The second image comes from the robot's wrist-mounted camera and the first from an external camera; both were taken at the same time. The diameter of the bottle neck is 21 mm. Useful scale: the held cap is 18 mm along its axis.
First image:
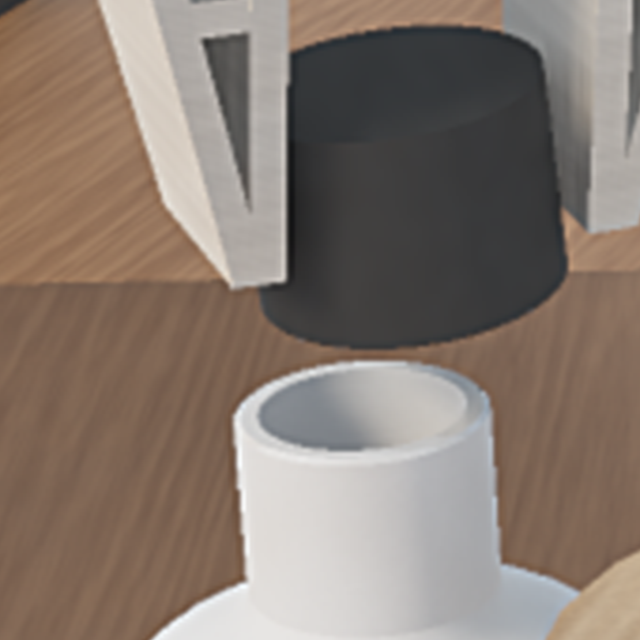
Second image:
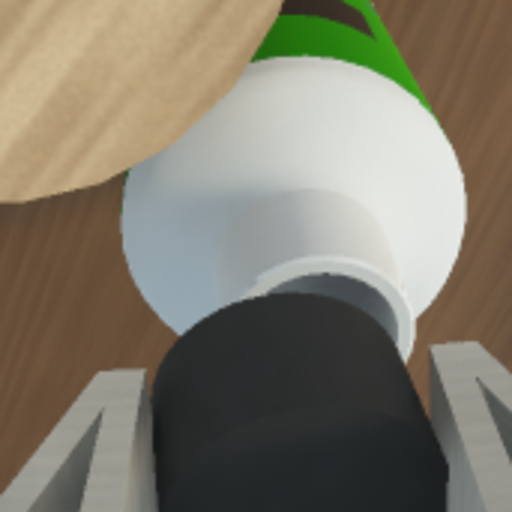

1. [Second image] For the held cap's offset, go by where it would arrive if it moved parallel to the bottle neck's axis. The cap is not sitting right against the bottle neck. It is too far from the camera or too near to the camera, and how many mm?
Too near to the camera, by 1.1 mm.

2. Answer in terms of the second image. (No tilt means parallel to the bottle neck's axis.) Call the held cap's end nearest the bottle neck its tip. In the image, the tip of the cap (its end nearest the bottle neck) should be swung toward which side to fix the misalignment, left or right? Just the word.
right

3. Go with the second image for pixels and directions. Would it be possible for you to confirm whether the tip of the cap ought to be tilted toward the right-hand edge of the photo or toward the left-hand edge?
It ought to be tilted toward the right-hand edge.

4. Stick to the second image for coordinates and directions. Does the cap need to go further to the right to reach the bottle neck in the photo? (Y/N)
Y

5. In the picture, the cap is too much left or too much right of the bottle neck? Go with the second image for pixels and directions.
Too much left

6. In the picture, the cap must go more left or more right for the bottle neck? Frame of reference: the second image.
More right
